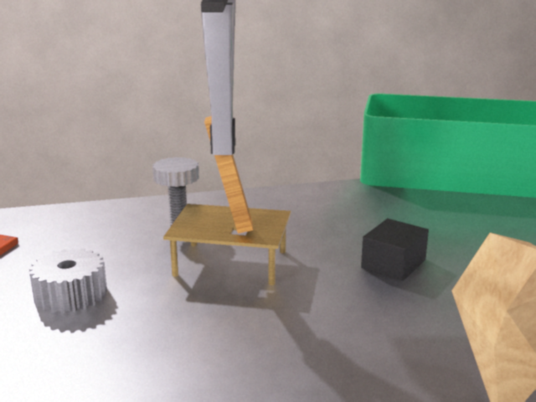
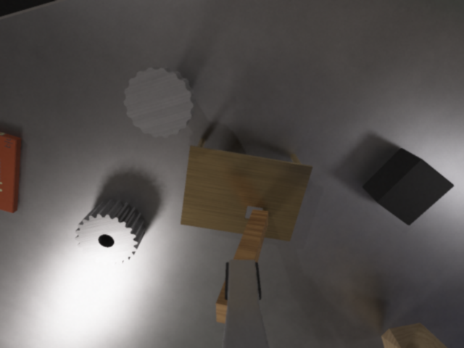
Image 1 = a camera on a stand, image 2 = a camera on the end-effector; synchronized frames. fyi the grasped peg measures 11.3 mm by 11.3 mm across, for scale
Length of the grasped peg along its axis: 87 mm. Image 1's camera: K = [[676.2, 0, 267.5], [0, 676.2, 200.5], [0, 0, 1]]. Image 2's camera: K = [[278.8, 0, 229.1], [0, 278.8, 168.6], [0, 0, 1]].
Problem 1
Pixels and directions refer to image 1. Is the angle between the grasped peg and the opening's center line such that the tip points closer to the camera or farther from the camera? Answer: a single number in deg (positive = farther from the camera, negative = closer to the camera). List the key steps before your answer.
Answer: If it were straight, the grasped peg would be seen about 65° from end-on
It's seen about 67° from end-on
Its back end leans 67 - 65 = 2° farther from the camera, so its tip points closer to the camera
Answer: -2

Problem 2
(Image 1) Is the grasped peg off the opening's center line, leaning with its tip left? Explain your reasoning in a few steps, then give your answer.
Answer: Tip at [245, 228]
50 mm back along its center line: [227, 166]
If it were straight, that would be at [244, 164]
The difference has a component of 17.5 px left
At about 1.42 px/mm, that's 17.5 / 1.42 = 12.3 mm
Its back end leans asin(12.3 / 50) = 14° that way, so its tip points right
Answer: No

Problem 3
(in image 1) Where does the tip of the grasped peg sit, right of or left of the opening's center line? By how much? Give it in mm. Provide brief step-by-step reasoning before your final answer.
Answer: Tip at [245, 228], opening at [239, 231]
Gap along the axis ≈ 2.5 mm
Pushed straight in, it lands at [245, 231]
Its miss has a component of 6.3 px right
Scale that way ≈ 1.36 px/mm
Offset = 6.3 / 1.36 = 4.6 mm
Answer: Right, 4.6 mm

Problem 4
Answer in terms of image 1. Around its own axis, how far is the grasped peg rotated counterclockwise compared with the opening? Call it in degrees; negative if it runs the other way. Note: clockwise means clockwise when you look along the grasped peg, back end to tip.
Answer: 11

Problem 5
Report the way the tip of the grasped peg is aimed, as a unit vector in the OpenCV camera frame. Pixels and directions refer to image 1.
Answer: [0.25, 0.90, 0.37]

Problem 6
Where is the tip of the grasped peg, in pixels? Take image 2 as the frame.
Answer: [260, 217]

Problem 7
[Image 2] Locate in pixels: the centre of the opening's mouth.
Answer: [253, 214]

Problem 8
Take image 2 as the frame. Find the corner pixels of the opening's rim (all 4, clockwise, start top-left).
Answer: [247, 206], [263, 208], [259, 221], [244, 219]

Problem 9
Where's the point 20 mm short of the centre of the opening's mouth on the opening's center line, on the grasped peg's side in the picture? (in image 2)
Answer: [255, 229]

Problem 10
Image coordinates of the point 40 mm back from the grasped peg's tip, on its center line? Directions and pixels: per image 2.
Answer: [249, 251]

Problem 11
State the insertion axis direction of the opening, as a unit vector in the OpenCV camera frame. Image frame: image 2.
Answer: [0.02, -0.38, 0.93]

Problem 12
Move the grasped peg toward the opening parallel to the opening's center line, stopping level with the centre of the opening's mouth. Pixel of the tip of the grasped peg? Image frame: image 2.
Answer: [260, 215]
